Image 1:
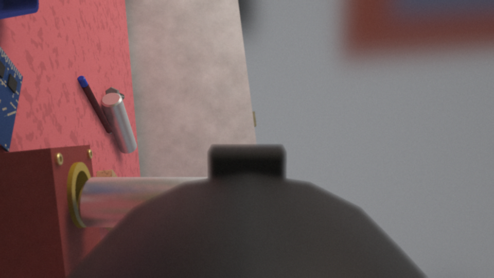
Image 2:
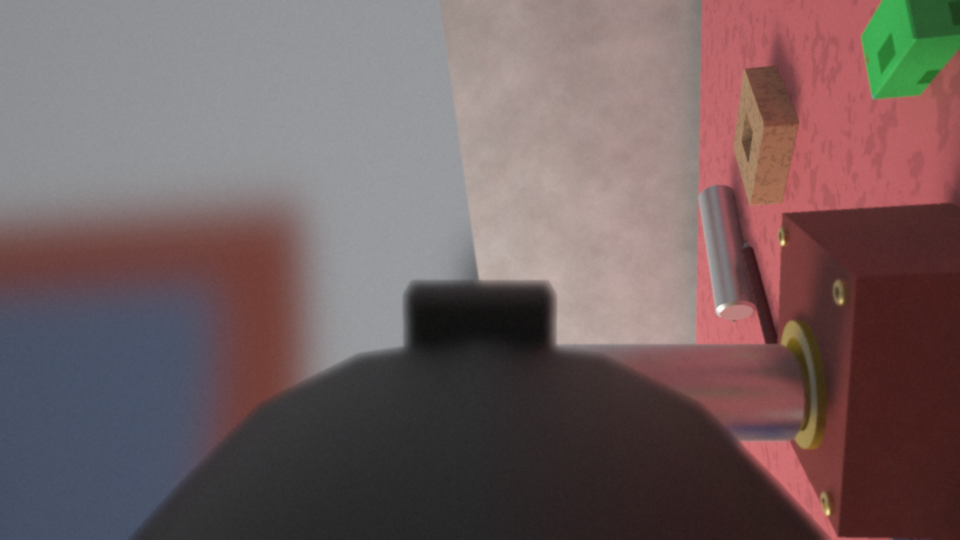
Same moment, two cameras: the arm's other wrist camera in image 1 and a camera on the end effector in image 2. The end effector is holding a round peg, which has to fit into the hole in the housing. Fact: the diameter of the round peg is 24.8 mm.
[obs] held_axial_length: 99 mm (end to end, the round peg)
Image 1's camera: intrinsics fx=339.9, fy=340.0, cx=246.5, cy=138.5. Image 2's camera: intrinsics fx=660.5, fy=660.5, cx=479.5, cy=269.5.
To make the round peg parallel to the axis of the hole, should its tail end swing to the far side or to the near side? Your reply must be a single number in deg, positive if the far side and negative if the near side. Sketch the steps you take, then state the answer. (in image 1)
If it were straight, the round peg would be seen about 73° from end-on
It's seen about 65° from end-on
Its tail end leans 73 - 65 = 8° to the near side, so its leading end points to the far side
Final answer: 8
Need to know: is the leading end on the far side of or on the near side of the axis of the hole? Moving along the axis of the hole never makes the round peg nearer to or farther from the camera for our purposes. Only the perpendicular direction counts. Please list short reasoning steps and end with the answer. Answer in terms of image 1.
Image 1: leading end at (88, 201), hole at (83, 194)
Image 2: leading end at (788, 392), hole at (796, 383)
Let g be the gap along the axis, d the offset away from image 1's camera, and s the offset downward in image 1
s ≈ 4.1 mm
In image 1 it looks 1.8 mm out along the axis: 0.96 g + 0.3 d = 1.8
In image 2 it looks 2.1 mm across the axis (down is positive): -0.59 d - 0.81 s = 2.1
Solving: g = 4.7 mm, d = -9.2 mm
Final answer: Near side
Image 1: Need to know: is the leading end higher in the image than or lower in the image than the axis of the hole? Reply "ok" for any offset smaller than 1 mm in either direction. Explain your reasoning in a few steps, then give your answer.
Leading end at (88, 201), hole at (83, 194)
Gap along the axis ≈ 4.7 mm
Pushed straight in, it lands at (78, 203)
Its miss has a component of 8.1 px toward the bottom of the picture
Scale that way ≈ 1.97 px/mm
Offset = 8.1 / 1.97 = 4.1 mm
Final answer: Lower
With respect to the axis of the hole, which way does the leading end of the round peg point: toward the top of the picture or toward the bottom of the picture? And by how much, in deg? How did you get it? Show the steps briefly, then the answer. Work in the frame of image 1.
Leading end at (88, 201)
20 mm back along its center line: (128, 201)
If it were straight, that would be at (129, 196)
The difference has a component of 4.9 px toward the bottom of the picture
At about 2.0 px/mm, that's 4.9 / 2.0 = 2.4 mm
Its tail end leans asin(2.4 / 20) = 7° that way, so its leading end points toward the top of the picture
Final answer: Up, 7°
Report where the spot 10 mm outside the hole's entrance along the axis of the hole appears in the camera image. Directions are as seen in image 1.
(103, 191)
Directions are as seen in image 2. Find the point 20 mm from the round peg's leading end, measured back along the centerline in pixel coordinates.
(710, 392)
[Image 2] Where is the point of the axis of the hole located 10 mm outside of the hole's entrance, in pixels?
(757, 384)
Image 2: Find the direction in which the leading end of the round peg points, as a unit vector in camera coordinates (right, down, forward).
[1.00, 0.00, 0.00]
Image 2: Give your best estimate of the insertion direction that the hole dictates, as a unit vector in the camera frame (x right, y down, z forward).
[0.98, -0.05, -0.18]
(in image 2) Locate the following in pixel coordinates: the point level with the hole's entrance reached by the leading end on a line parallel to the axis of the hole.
(808, 391)
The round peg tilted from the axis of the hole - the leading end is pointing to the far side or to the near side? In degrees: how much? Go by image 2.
Far side, 11°
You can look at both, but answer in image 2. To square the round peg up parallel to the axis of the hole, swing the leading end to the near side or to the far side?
Near side
